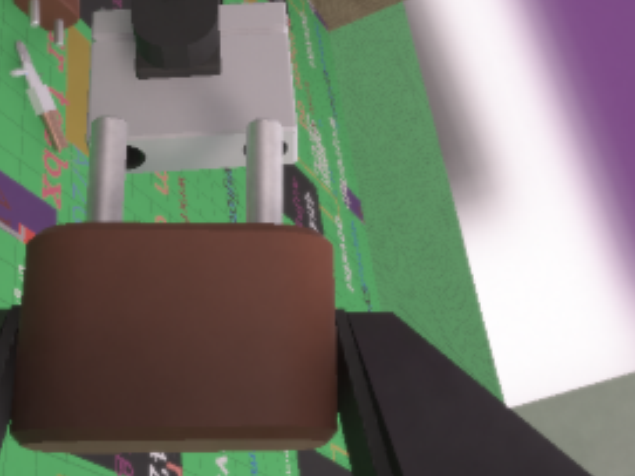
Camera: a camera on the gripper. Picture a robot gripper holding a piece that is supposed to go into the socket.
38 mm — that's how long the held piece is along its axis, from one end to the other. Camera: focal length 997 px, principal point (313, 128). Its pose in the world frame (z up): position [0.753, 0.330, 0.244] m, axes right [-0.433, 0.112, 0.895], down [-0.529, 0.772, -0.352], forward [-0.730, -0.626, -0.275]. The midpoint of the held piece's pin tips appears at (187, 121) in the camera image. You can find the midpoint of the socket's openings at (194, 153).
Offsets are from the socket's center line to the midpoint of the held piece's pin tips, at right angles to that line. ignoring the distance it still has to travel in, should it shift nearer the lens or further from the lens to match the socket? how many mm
further from the lens, 10.5 mm

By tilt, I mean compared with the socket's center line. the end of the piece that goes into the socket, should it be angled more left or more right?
left

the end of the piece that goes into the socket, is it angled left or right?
right

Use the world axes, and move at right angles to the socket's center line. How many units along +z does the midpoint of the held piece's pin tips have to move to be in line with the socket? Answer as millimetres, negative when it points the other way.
-4.6

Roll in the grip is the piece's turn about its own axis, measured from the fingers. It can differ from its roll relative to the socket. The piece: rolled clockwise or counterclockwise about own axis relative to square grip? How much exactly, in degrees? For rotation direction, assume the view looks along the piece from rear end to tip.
Counterclockwise, 3°

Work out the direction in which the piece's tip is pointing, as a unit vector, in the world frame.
[0.23, -0.95, 0.21]

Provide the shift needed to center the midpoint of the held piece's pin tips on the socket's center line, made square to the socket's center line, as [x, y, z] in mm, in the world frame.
[-9.4, -0.7, -4.6]

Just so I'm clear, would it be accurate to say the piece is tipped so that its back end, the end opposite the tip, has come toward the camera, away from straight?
No

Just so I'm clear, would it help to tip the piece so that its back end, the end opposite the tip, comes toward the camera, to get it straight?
Yes

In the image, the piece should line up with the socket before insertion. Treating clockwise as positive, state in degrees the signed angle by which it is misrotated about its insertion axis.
+3°

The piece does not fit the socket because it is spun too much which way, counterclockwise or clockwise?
clockwise

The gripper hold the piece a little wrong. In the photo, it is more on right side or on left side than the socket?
Left side

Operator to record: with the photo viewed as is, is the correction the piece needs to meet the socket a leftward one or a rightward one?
Rightward

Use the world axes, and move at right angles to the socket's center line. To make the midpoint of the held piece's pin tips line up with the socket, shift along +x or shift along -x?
-x

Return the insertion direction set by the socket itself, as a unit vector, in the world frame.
[0.05, -1.00, 0.05]

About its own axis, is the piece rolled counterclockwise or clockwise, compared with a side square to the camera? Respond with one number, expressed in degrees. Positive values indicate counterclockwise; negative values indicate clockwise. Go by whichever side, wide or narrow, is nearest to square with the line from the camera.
+3

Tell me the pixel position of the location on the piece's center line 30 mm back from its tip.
(179, 368)

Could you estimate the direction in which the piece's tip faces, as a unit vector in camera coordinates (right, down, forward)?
[-0.02, -0.93, 0.36]

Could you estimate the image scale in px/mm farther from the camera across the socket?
4.2

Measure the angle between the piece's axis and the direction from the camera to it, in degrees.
68°

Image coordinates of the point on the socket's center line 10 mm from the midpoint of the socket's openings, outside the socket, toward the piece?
(196, 218)

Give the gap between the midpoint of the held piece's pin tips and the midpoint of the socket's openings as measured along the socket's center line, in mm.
2.3 mm

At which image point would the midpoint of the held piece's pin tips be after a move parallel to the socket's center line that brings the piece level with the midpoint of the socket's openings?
(187, 106)

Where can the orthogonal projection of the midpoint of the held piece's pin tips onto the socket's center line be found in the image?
(194, 168)
